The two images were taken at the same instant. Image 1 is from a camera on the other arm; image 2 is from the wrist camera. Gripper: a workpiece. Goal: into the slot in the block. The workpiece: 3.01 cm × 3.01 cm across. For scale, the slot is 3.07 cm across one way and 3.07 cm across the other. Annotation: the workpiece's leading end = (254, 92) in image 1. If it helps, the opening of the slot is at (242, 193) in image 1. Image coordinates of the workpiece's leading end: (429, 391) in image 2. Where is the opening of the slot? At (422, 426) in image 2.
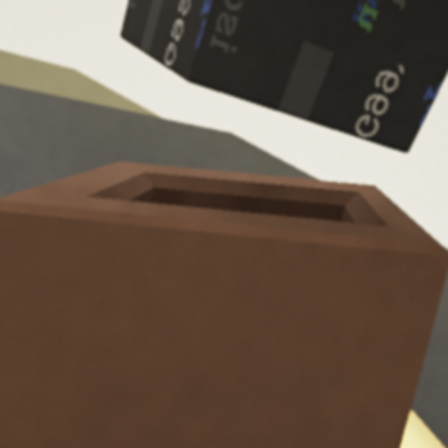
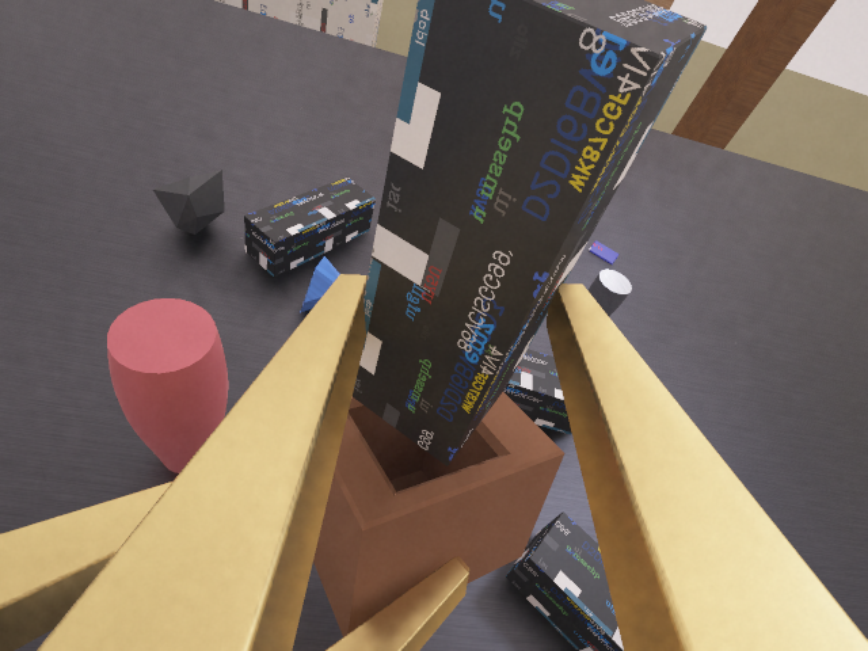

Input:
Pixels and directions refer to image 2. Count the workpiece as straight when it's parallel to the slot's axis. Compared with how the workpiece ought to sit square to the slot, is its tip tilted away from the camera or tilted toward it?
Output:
Away from the camera

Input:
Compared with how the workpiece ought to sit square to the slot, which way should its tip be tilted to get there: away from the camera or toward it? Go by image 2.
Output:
Toward it

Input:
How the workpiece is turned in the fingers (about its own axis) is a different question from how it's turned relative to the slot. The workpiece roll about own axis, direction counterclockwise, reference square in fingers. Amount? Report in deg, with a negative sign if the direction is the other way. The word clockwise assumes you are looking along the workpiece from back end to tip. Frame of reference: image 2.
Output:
-31

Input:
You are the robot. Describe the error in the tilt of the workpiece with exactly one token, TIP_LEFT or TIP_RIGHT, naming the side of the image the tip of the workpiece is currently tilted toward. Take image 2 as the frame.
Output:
TIP_LEFT

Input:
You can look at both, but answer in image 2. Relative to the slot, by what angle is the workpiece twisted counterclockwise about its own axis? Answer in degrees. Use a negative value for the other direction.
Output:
29

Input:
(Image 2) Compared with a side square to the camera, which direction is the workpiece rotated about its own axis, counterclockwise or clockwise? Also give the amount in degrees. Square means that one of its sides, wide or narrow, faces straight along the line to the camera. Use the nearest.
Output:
17 deg clockwise
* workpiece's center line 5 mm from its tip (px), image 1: (269, 50)
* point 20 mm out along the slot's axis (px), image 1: (262, 24)
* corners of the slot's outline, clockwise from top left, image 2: (347, 404), (440, 381), (500, 450), (397, 486)
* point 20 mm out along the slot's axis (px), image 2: (434, 367)
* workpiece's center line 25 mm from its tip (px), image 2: (454, 325)
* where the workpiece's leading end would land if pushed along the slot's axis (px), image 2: (422, 427)
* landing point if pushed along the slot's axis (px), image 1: (242, 193)

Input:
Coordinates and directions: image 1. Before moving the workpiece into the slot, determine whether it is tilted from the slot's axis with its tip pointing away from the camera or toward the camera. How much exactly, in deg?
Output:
5 deg away

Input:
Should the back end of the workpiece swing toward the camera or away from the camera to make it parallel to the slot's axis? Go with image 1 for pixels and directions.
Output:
away
